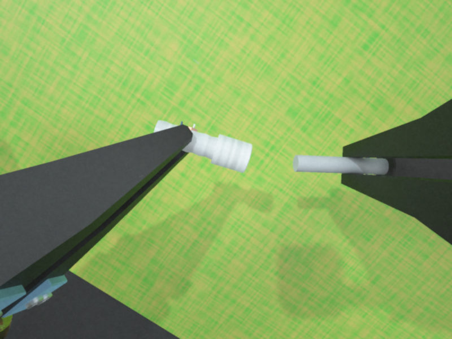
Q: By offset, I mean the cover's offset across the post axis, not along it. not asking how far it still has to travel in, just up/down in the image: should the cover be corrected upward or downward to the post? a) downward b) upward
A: a

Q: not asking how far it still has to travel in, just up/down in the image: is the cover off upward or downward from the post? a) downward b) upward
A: b

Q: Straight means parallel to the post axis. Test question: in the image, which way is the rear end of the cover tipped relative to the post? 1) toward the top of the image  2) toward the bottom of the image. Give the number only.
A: 1

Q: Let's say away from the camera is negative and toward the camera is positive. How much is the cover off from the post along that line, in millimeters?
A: +3.4 mm

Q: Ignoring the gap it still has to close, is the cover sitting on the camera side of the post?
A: Yes

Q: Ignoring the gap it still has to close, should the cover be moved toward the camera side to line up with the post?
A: No
